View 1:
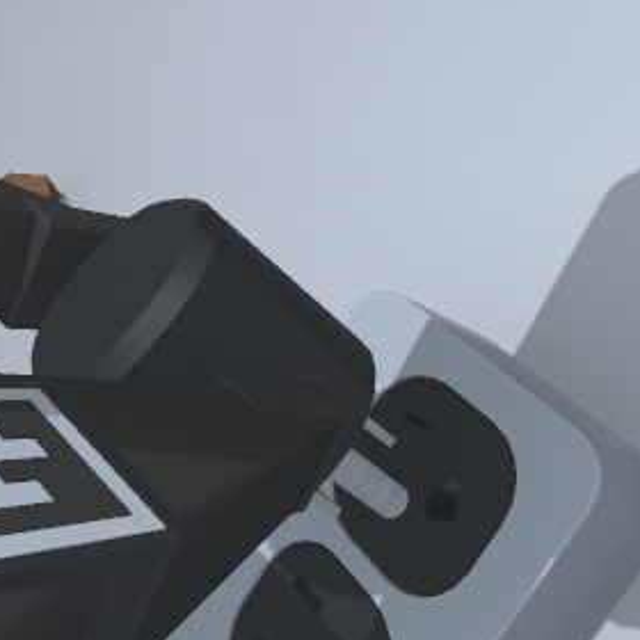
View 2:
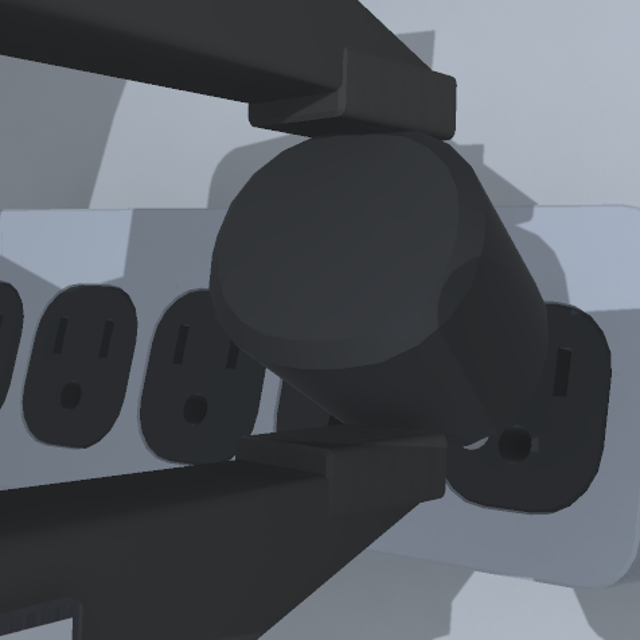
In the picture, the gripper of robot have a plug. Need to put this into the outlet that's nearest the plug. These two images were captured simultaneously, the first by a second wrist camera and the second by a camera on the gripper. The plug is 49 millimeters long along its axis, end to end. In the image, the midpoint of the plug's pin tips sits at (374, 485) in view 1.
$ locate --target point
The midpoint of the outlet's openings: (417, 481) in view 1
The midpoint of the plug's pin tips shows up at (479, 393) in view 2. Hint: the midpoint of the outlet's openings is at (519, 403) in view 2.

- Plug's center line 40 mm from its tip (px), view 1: (168, 332)
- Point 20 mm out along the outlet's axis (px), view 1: (330, 460)
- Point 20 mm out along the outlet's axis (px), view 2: (444, 389)
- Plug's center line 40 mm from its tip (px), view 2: (372, 271)
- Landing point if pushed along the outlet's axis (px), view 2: (505, 398)
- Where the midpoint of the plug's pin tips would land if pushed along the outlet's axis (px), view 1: (405, 492)
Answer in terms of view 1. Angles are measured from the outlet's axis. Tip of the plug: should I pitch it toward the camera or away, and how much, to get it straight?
Away, 7°
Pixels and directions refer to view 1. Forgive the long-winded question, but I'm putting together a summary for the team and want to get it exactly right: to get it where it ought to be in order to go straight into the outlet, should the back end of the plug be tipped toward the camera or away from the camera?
Toward
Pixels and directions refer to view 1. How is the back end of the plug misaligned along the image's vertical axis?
Tilted up
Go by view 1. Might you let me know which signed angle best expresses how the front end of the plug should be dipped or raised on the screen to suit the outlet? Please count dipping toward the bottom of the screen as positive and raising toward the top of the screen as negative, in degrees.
-17°
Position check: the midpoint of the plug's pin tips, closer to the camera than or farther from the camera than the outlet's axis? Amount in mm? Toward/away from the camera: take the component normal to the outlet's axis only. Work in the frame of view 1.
Farther, 2 mm
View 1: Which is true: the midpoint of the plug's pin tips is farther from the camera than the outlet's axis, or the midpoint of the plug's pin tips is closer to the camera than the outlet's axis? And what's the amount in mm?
Farther, 2 mm
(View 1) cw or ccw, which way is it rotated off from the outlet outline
ccw
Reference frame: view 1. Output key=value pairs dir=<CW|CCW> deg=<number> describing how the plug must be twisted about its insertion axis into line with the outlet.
dir=CW deg=7
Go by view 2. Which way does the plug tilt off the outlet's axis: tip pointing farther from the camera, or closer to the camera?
Farther
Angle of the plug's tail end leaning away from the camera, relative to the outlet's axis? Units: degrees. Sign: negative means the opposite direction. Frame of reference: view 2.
-11
